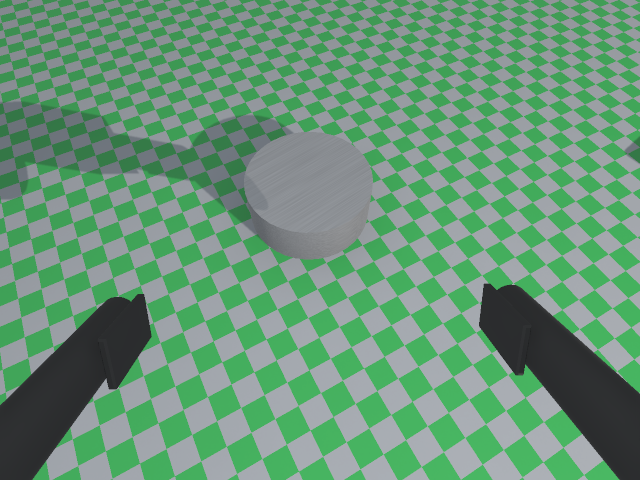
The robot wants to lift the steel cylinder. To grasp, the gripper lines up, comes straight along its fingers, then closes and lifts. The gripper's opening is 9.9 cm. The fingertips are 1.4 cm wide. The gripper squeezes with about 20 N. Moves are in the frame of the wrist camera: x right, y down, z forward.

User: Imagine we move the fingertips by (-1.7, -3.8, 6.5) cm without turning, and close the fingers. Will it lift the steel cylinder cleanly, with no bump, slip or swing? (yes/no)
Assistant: no

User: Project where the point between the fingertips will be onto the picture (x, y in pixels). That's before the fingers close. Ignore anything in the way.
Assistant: (279, 201)

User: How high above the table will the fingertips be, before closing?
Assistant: 4.9 cm

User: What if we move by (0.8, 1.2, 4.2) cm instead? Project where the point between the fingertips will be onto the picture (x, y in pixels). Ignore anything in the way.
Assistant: (335, 320)

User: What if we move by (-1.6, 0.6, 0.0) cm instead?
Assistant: (262, 331)

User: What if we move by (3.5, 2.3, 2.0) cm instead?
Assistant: (418, 367)

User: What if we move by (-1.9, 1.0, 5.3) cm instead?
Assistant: (272, 311)

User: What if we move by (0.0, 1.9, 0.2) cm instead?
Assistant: (315, 370)

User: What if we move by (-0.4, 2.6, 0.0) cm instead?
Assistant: (303, 398)

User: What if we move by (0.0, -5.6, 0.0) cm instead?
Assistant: (315, 121)

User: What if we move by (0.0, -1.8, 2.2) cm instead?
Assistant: (316, 248)
